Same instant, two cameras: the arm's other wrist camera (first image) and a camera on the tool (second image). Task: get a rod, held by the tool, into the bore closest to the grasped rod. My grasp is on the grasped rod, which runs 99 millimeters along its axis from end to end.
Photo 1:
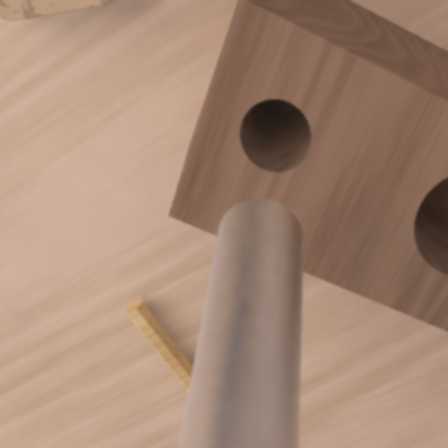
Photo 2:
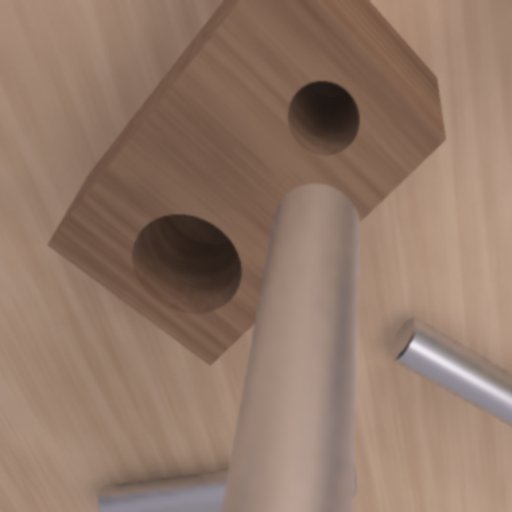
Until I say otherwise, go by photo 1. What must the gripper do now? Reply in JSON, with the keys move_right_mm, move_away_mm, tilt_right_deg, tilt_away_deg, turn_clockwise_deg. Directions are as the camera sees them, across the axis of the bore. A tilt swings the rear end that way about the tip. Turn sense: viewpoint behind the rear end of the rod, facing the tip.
{"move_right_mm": 0.5, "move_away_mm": 1.1, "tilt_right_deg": 0, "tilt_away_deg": 1, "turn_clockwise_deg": 0}

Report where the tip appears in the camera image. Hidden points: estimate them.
(261, 237)

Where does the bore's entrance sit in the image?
(275, 136)

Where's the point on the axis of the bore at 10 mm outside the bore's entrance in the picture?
(273, 153)

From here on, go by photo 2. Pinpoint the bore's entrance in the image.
(323, 119)

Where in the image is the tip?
(317, 223)

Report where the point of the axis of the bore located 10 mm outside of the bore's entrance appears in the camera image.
(321, 135)

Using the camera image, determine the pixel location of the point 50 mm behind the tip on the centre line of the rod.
(301, 382)

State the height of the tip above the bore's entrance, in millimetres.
53.2 mm

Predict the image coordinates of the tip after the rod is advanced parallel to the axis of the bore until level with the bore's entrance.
(329, 119)

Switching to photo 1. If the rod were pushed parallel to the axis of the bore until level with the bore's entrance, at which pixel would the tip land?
(273, 131)
